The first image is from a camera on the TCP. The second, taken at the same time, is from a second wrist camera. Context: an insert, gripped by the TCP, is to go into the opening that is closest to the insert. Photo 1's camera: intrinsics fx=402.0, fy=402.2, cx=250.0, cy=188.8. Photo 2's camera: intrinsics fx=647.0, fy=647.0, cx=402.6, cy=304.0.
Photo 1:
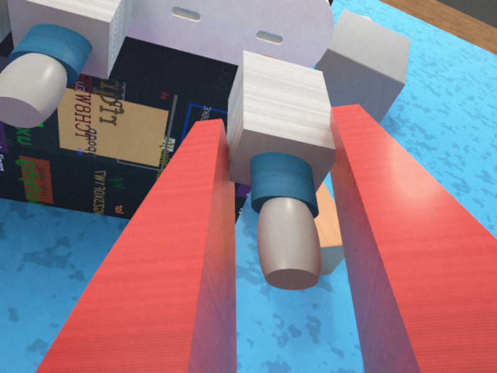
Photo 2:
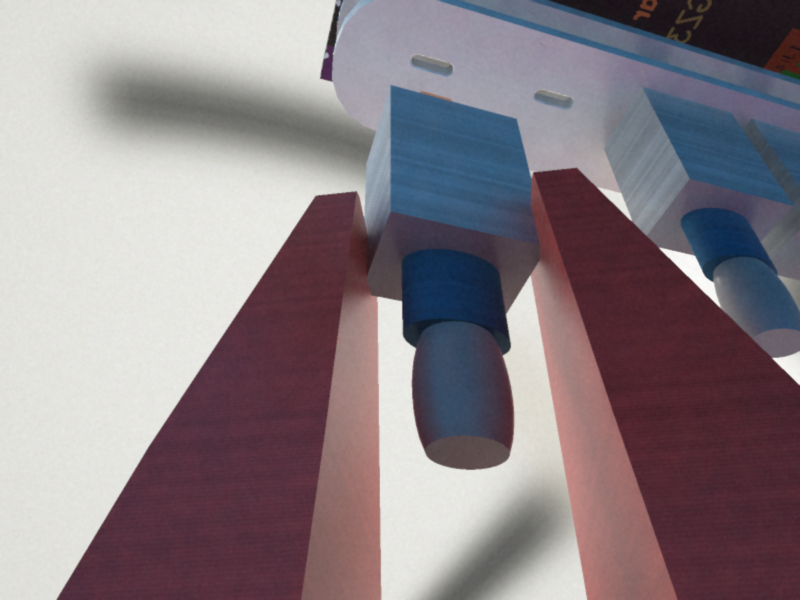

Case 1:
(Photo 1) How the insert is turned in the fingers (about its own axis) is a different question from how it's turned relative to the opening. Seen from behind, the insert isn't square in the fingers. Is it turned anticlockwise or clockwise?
clockwise

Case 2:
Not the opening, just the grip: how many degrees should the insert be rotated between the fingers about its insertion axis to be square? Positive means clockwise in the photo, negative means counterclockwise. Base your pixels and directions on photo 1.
-24°

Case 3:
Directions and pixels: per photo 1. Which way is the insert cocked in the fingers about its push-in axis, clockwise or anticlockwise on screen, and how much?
clockwise, 24°
